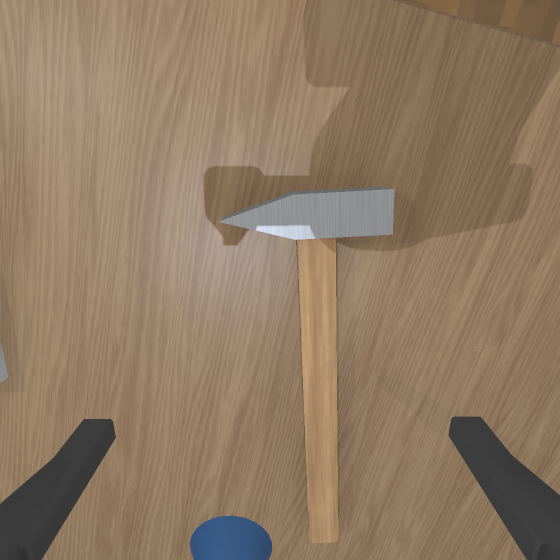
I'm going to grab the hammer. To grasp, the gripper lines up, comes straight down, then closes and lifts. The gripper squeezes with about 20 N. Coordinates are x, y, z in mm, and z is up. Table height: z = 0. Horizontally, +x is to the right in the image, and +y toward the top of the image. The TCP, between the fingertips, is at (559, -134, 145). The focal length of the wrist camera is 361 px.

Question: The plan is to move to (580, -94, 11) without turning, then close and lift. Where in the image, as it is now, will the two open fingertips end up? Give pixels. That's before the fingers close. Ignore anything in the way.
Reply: (238, 220) and (393, 218)

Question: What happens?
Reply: A finger hits the hammer on the way in.
